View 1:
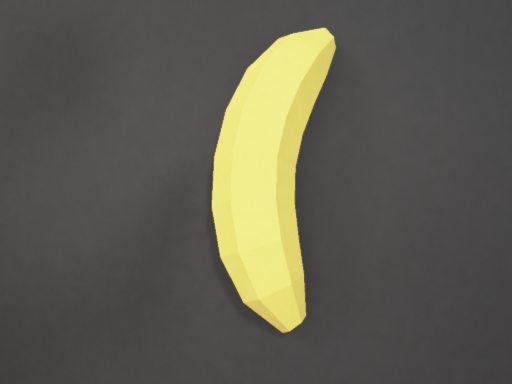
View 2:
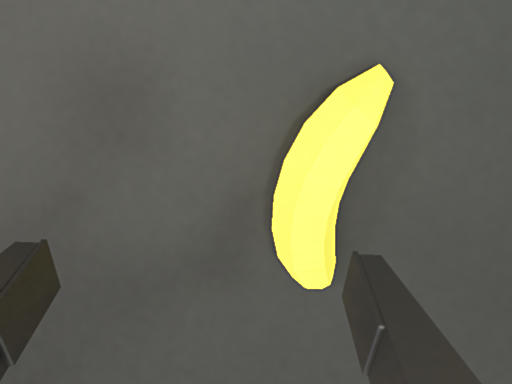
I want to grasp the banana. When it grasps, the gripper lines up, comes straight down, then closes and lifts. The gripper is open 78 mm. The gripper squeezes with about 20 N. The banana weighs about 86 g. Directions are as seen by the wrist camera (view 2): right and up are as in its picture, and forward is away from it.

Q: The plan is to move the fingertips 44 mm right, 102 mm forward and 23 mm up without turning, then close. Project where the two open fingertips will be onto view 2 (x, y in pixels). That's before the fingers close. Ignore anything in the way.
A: (239, 185) and (382, 191)

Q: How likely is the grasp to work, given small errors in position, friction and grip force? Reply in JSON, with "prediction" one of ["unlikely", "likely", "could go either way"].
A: {"prediction": "likely"}

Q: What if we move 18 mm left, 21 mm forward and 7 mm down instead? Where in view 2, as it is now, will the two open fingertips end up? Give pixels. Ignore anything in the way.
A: (34, 272) and (277, 280)

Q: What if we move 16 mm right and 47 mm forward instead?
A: (159, 240) and (357, 247)

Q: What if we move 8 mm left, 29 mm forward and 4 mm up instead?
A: (76, 237) and (304, 245)
